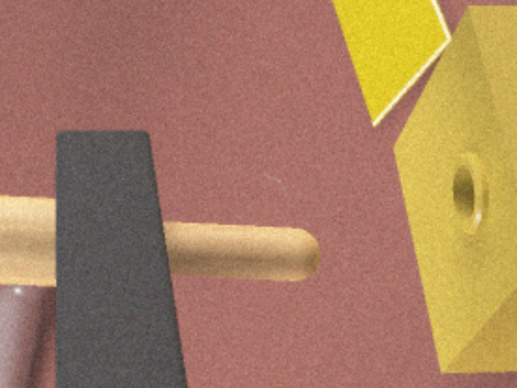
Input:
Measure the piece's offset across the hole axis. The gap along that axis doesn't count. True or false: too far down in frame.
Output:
True

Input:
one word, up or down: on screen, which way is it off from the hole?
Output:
down

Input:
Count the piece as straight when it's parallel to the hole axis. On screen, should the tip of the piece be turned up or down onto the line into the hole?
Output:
up

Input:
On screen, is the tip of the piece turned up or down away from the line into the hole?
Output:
down

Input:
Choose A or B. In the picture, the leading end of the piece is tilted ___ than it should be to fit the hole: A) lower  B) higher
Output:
A

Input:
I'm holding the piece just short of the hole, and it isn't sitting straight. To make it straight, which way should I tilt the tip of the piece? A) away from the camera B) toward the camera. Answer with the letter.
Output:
A

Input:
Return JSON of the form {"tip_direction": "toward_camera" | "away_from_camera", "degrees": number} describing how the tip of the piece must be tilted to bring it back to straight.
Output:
{"tip_direction": "away_from_camera", "degrees": 6}
